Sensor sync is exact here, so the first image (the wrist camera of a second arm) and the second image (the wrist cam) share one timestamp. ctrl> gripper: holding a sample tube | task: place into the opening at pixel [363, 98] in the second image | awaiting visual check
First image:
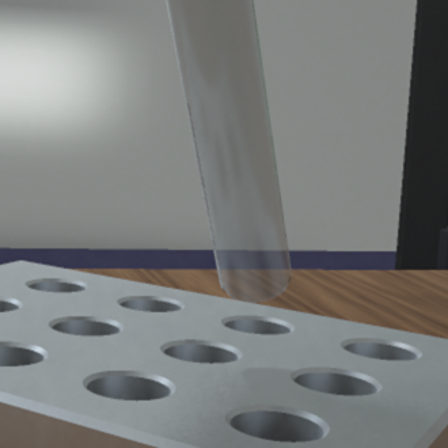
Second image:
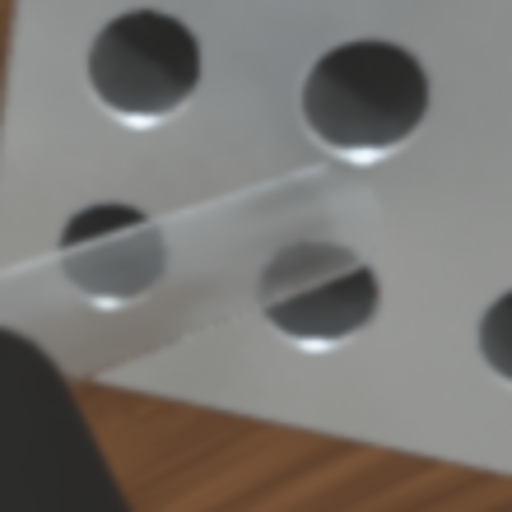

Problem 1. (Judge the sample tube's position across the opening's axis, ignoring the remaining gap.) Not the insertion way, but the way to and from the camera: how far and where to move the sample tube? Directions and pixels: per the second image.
8.0 mm closer to the camera
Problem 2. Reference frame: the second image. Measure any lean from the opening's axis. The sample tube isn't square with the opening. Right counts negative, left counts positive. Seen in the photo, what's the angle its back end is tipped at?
30°
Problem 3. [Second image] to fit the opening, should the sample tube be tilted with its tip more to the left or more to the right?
left
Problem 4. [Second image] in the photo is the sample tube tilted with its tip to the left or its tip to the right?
right
